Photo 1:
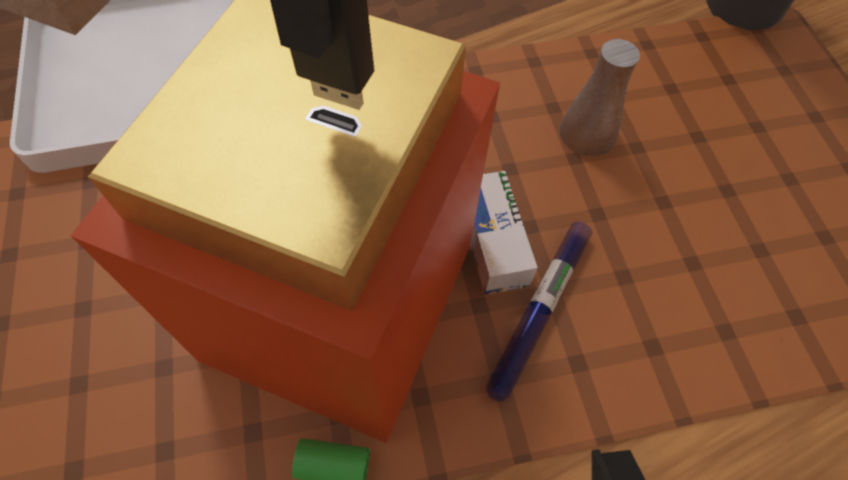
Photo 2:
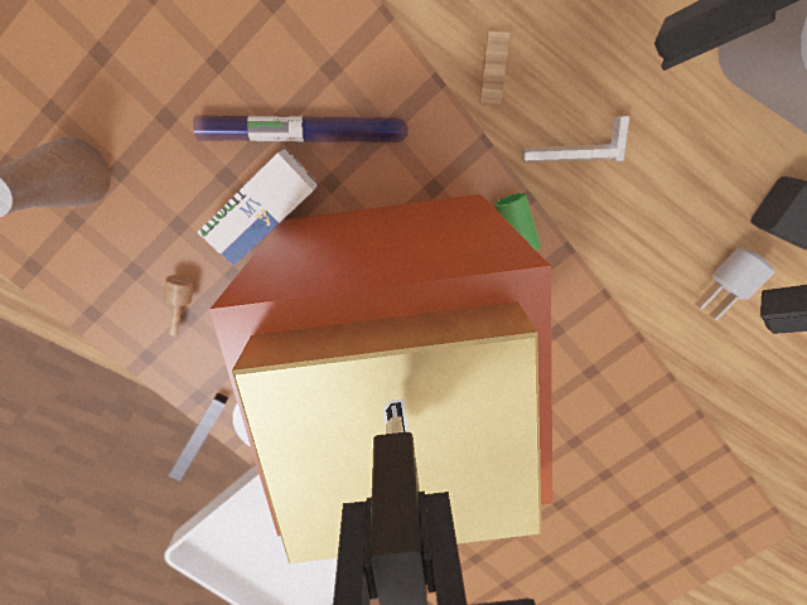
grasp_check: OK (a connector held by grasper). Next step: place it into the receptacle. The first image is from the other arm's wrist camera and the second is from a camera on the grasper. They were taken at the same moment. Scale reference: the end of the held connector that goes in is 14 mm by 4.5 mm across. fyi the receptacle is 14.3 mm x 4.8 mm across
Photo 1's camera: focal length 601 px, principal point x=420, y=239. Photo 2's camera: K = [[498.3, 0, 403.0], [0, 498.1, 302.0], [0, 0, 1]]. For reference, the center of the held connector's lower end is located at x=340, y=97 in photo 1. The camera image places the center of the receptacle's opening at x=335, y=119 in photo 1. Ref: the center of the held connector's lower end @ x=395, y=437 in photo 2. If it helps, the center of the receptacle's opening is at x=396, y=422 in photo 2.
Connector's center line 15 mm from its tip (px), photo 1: x=332, y=55
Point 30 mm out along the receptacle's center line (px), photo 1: x=321, y=39
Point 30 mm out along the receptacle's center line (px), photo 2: x=398, y=497
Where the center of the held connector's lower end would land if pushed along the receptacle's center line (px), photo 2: x=395, y=415
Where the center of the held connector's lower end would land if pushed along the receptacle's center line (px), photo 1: x=343, y=122
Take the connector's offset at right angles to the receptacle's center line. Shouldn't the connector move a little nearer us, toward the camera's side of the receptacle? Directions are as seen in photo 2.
No
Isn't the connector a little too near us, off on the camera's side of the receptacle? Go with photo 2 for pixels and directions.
Yes
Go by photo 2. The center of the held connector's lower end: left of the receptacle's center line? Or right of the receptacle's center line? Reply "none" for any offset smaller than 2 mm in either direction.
none
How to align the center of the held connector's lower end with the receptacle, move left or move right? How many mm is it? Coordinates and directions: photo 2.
Right, 0.2 mm
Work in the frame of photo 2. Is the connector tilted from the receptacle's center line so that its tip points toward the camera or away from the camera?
Toward
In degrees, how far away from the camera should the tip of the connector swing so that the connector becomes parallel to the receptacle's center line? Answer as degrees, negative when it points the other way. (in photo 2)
2
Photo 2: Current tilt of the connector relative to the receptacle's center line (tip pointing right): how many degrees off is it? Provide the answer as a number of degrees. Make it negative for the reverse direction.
0
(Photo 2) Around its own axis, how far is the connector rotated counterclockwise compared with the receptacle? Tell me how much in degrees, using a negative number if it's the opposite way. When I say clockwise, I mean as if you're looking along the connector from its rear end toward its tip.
-1
